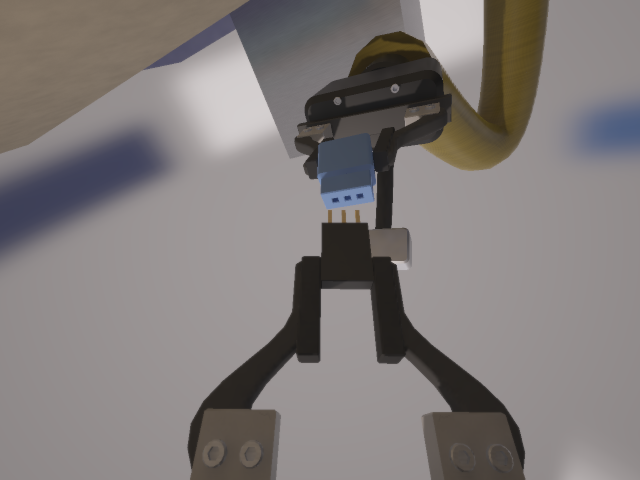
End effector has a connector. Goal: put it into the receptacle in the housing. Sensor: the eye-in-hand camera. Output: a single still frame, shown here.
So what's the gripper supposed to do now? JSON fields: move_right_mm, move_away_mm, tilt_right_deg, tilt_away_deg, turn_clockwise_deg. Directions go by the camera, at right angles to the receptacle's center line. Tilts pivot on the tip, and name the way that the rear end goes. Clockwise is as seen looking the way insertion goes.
{"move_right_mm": 1.9, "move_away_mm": 4.2, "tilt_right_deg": -1, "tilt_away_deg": 2, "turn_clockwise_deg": -16}
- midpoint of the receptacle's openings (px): (347,198)
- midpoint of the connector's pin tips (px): (343,211)
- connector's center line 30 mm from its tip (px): (346,283)
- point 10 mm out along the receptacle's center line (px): (348,218)
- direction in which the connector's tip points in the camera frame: [0.01, -0.81, 0.58]
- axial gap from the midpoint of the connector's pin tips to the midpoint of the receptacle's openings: 10 mm
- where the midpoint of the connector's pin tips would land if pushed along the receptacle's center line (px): (342,191)
